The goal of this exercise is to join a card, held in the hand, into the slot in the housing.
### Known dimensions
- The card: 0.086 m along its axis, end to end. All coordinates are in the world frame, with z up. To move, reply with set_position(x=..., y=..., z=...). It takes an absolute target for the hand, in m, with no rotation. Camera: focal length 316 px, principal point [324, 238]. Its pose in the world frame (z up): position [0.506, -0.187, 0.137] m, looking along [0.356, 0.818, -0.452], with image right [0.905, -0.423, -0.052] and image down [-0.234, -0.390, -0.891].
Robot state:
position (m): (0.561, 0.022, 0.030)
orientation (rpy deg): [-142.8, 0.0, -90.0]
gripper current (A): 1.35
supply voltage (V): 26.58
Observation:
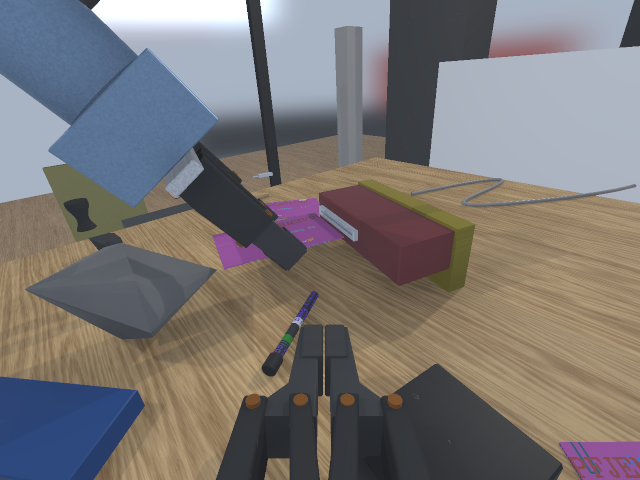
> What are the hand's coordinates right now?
(0.561, 0.022, 0.030)
